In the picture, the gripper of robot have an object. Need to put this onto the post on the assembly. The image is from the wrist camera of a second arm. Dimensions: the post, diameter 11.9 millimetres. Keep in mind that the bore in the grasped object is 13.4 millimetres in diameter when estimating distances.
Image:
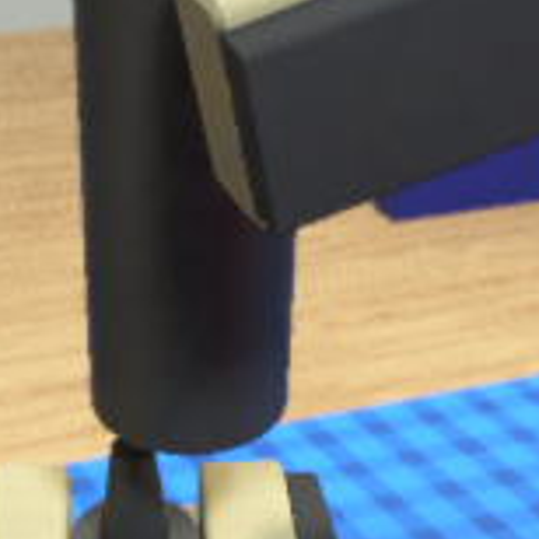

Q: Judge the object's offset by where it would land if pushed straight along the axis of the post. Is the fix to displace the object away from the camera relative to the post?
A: No
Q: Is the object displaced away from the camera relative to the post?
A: Yes
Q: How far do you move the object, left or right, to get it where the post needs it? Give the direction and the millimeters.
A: 4.5 mm left
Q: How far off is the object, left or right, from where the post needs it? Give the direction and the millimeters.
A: 4.5 mm right
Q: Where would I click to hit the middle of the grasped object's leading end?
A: (188, 397)
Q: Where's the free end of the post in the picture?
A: (132, 446)
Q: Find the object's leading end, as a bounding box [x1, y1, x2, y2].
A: [91, 342, 287, 458]
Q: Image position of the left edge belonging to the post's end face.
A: (110, 446)
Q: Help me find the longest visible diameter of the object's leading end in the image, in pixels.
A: 196
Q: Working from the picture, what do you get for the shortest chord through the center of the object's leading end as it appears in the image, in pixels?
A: 115
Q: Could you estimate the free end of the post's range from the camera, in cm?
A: 11.8 cm
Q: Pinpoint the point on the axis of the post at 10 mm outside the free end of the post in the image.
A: (130, 342)
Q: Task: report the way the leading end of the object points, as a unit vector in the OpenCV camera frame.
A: [0.03, 0.81, 0.59]
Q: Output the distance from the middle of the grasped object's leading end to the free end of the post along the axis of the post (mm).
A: 3.5
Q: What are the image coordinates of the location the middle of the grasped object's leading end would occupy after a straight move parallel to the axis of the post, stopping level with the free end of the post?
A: (188, 432)
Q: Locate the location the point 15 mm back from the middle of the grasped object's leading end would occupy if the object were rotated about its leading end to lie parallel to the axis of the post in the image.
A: (190, 232)
